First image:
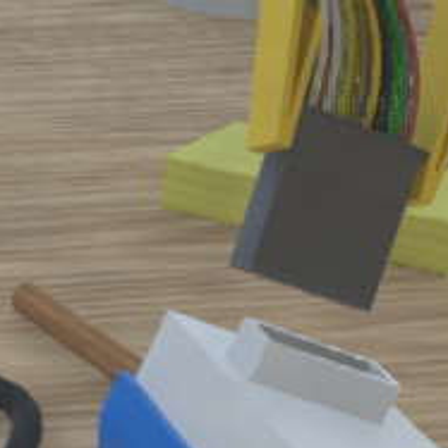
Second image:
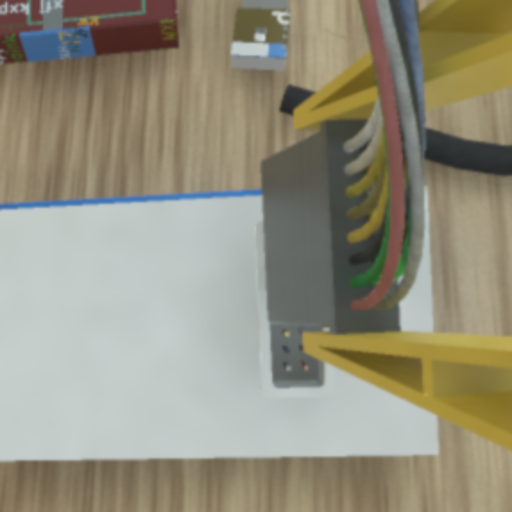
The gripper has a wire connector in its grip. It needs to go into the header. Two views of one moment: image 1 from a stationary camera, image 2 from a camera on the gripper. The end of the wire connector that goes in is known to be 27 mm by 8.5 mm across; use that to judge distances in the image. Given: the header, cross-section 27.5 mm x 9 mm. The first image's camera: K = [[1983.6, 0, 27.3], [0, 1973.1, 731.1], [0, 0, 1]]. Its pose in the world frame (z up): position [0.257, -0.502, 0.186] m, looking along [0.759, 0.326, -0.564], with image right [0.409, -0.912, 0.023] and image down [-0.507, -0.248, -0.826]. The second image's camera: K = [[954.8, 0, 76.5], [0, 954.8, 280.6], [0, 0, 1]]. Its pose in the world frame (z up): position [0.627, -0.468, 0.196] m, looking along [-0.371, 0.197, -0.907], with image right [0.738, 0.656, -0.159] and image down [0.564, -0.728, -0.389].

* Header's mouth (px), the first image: (323, 352)
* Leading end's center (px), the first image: (299, 289)
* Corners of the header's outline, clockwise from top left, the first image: (253, 321), (372, 363), (392, 382), (272, 340)
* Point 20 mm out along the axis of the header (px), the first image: (374, 254)
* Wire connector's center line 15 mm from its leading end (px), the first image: (326, 208)
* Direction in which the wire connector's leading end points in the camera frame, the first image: [-0.30, 0.93, 0.21]
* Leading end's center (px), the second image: (288, 240)
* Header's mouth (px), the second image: (295, 308)
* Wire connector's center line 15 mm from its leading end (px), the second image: (322, 233)
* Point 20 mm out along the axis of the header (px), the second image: (304, 312)
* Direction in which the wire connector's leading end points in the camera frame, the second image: [-0.11, 0.02, 0.99]
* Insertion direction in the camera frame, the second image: [0.15, -0.01, 0.99]
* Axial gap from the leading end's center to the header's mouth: 9.6 mm
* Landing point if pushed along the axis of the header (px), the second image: (285, 242)
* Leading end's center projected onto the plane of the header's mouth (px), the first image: (275, 337)
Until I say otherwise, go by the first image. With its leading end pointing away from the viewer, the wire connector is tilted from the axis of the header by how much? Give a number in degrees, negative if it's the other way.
-13
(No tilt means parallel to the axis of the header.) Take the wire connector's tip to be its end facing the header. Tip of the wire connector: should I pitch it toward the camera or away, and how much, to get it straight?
Away, 13°
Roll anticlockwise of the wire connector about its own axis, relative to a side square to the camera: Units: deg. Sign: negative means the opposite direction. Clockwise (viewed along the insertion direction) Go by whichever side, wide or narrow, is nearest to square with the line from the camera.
+30
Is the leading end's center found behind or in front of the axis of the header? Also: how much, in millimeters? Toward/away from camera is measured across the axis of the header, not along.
7.1 mm in front
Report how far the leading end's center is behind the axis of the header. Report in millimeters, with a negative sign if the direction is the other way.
-7.1
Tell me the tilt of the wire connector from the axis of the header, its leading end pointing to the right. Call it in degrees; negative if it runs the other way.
+9
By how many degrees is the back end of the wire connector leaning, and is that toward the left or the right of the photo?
9°, toward the left.
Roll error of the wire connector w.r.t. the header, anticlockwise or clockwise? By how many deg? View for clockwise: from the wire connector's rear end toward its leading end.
0°
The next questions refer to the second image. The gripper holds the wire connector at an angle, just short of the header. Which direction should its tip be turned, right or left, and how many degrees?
Right, 15 degrees
